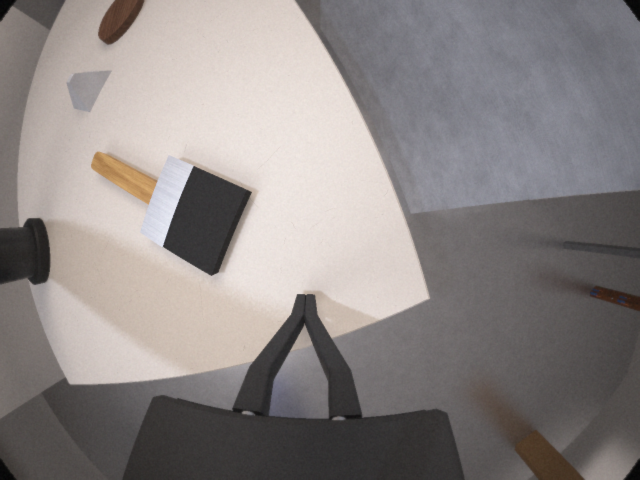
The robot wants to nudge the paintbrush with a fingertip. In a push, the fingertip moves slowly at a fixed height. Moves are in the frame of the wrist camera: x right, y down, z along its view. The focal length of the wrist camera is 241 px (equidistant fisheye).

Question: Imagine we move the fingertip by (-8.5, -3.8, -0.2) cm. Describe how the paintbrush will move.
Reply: It slides, and turns clockwise by about 10° (seen from above).

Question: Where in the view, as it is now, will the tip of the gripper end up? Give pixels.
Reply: (188, 243)

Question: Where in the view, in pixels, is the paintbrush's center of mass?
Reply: (163, 198)

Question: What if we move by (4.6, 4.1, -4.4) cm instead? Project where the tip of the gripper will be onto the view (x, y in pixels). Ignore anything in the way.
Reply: (386, 386)

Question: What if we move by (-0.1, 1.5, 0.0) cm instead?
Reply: (305, 321)
